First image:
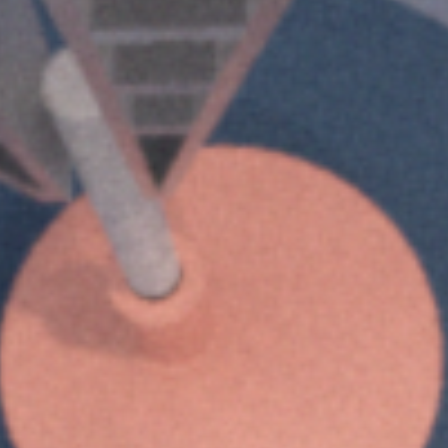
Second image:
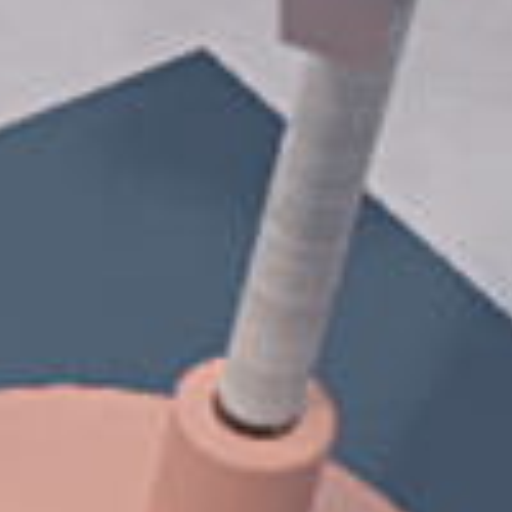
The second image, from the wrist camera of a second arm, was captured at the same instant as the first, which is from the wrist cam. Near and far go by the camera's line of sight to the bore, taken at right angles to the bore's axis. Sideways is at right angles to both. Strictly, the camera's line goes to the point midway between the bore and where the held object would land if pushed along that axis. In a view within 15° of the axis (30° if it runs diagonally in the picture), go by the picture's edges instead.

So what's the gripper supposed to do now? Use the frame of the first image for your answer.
It's lined up and straight, so push it straight in.

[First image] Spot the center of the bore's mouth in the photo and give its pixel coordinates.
(154, 274)

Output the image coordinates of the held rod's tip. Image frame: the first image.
(153, 271)

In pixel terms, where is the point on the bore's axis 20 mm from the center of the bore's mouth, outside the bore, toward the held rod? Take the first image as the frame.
(137, 230)

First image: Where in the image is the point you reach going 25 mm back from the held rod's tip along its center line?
(131, 213)

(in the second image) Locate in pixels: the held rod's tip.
(259, 400)

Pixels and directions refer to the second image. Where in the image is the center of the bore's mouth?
(255, 409)

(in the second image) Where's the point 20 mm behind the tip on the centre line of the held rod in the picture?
(304, 236)

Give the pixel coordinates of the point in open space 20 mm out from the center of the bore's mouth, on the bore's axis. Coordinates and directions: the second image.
(300, 245)

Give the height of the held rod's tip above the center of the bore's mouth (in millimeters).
1.1

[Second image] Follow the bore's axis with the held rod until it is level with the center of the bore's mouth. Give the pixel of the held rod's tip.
(256, 409)

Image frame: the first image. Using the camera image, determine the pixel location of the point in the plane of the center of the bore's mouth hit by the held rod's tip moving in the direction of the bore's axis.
(154, 274)
